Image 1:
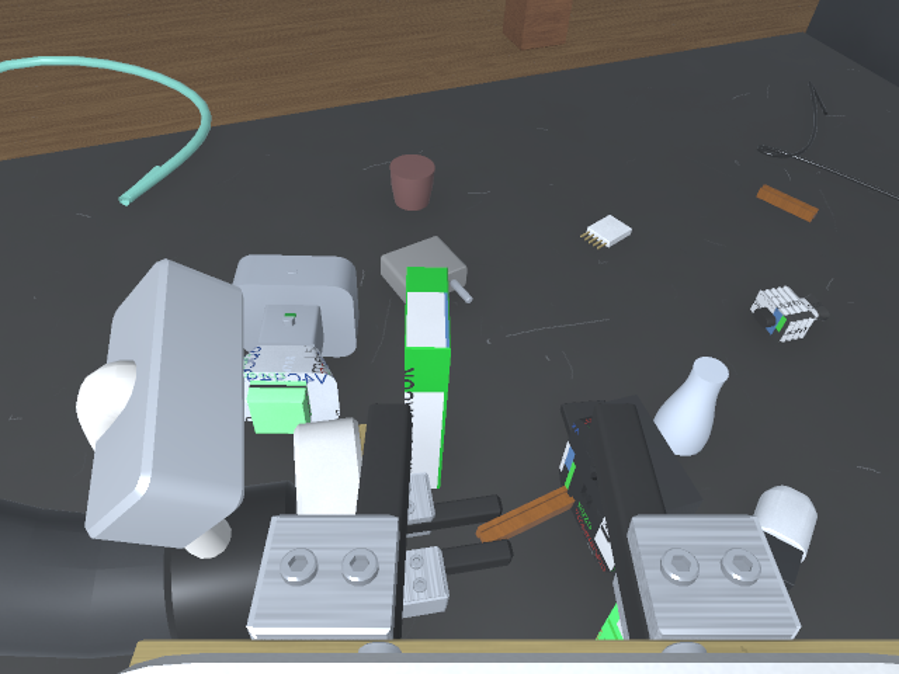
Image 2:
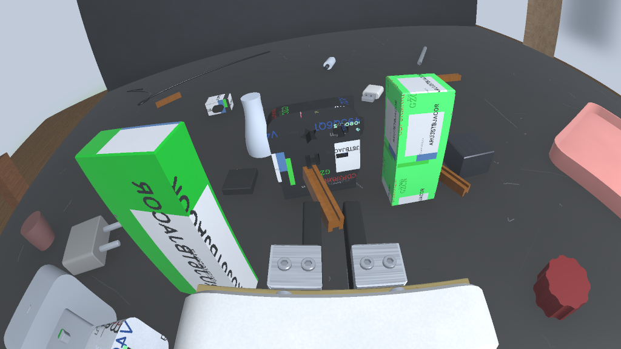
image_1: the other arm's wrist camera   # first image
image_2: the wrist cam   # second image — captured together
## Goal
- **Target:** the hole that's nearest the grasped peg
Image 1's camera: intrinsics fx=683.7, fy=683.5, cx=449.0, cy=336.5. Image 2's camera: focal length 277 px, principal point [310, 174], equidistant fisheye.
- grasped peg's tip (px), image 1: [567, 496]
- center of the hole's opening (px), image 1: [586, 496]
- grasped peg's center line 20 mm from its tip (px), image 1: [524, 517]
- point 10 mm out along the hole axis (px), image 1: [563, 503]
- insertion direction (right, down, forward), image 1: [0.95, -0.19, 0.25]
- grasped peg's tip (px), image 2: [309, 171]
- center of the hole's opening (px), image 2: [312, 160]
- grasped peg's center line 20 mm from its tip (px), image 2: [321, 195]
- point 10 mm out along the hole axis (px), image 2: [315, 171]
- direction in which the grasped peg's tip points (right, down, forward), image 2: [-0.30, -0.59, 0.75]
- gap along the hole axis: 6.3 mm
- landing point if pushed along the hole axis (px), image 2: [307, 164]
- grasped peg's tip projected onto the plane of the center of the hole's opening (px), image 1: [582, 493]

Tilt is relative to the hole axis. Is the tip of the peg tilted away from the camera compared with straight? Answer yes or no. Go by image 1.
yes

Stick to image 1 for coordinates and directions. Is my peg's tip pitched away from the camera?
Yes.

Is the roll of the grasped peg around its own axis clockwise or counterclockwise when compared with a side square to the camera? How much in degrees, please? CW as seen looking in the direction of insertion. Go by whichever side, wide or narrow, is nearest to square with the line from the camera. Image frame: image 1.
Hard to tell from this view: somewhere between 13° clockwise and 22° counterclockwise. A closer look or another angle would help.

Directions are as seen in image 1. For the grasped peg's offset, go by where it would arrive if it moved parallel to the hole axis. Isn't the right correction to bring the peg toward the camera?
Yes

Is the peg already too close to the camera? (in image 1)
No

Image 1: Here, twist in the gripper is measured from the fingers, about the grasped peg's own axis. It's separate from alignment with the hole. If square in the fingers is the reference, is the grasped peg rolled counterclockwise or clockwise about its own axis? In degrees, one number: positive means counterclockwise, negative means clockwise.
0

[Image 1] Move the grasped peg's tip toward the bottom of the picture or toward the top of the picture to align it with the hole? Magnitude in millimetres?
1.8 mm down

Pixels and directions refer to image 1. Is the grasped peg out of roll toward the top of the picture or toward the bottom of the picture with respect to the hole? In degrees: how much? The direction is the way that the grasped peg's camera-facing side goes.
7° down

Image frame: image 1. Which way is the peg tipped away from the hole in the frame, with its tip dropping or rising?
rising

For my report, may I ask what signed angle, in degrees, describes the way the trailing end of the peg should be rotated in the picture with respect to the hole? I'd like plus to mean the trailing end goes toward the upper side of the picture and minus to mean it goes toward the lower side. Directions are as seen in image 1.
+9°
